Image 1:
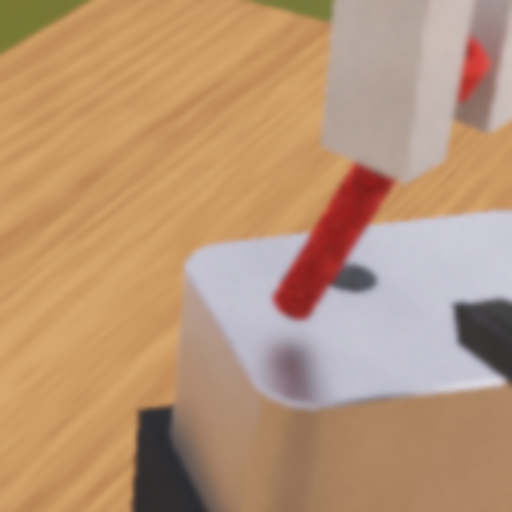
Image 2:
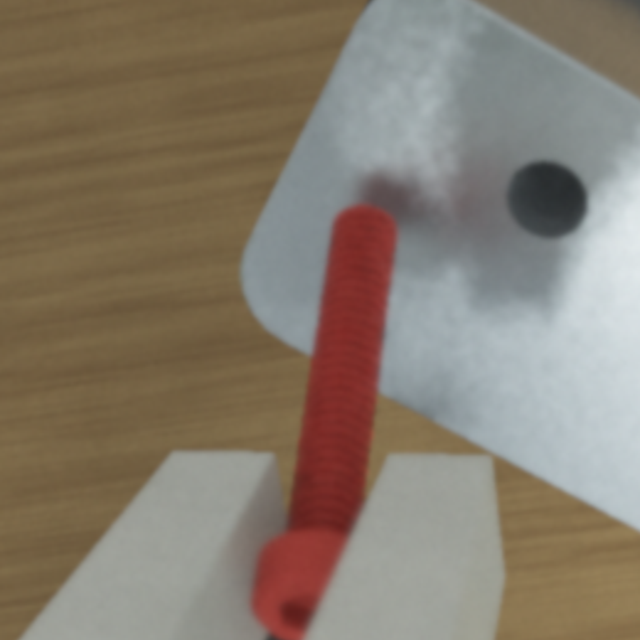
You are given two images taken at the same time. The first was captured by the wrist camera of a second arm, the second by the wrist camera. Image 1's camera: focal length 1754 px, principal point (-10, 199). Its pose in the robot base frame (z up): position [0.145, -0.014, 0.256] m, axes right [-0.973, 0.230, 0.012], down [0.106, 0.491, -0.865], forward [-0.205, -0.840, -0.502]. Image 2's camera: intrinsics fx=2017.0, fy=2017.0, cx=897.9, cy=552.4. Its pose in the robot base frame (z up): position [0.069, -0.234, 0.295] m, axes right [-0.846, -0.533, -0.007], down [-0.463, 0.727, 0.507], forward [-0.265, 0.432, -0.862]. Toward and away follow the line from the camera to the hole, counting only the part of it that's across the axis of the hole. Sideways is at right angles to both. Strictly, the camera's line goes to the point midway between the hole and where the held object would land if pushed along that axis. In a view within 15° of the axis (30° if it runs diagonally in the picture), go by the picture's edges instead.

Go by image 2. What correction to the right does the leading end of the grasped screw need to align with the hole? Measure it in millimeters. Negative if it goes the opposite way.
11.0
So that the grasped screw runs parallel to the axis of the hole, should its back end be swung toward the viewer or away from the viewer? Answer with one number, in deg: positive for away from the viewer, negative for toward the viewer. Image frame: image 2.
-15.0
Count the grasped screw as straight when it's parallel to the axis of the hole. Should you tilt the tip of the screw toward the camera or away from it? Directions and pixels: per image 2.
away
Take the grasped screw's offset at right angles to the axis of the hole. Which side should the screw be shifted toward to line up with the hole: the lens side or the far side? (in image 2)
the lens side
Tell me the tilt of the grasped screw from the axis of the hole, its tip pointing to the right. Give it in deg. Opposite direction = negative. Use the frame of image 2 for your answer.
-14.5
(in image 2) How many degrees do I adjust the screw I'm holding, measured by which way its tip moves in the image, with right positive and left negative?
14.5°
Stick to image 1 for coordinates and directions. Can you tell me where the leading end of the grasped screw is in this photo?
(291, 306)
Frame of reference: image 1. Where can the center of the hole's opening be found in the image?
(350, 277)
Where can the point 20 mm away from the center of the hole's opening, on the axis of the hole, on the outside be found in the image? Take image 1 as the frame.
(371, 125)
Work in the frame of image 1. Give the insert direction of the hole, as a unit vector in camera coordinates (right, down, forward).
[-0.01, 0.86, 0.50]
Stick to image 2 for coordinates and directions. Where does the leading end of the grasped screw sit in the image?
(365, 227)
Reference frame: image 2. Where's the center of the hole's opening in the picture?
(547, 200)
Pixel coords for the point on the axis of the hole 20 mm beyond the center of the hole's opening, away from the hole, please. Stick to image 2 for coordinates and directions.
(502, 303)
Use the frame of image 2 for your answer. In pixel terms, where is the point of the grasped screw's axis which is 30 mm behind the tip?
(323, 526)
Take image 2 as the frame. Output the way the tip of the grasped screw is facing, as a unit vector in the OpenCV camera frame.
[-0.07, -0.77, 0.63]
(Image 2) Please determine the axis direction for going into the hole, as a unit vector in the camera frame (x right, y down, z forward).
[0.01, -0.51, 0.86]
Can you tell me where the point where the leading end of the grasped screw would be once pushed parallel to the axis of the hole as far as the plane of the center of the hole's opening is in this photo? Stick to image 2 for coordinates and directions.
(374, 213)
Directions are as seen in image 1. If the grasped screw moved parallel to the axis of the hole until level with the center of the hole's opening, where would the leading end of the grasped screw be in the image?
(288, 327)
